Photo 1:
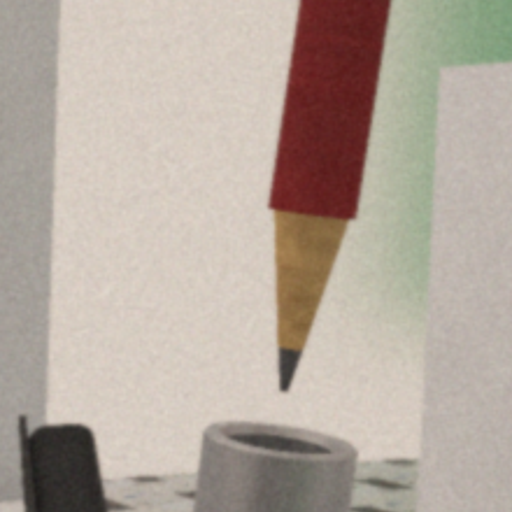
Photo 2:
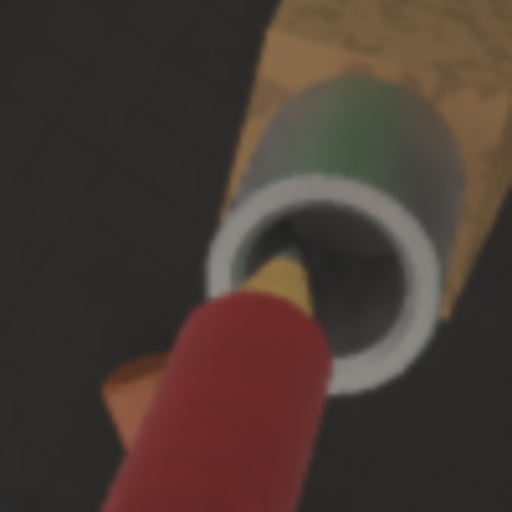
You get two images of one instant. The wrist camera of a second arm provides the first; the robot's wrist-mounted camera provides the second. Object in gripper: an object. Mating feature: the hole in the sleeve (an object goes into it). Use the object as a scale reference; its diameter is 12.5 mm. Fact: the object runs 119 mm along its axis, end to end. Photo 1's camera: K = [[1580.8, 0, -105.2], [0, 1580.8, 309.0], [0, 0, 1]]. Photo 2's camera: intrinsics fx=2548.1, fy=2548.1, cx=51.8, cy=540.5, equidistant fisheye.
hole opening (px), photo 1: (280,438)
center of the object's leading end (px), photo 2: (292,253)
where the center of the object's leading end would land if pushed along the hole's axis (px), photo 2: (301,230)
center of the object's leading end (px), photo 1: (283,391)
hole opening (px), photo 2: (323,288)
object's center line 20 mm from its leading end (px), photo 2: (263,336)
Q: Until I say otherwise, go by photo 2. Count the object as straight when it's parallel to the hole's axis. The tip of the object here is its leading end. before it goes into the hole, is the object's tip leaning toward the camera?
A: no
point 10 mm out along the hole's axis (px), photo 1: (289,370)
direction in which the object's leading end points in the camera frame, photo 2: [0.20, -0.44, 0.88]
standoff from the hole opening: 5.8 mm
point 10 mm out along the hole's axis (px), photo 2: (309,331)
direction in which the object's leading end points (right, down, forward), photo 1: [-0.12, 0.98, 0.13]
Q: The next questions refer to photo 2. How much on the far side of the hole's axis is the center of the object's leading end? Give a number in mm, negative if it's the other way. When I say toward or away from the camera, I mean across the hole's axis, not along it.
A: -4.7
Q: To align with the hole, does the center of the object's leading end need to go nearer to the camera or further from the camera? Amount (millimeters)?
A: 4.7 mm further
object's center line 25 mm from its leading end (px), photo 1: (310,222)
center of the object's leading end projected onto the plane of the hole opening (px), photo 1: (278,430)
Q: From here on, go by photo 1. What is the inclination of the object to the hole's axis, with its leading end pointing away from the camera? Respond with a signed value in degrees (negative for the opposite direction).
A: -2
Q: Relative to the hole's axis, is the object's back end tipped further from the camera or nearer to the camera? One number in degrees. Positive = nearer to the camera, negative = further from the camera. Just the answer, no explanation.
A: -2
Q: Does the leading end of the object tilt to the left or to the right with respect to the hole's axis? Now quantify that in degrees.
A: 1° left
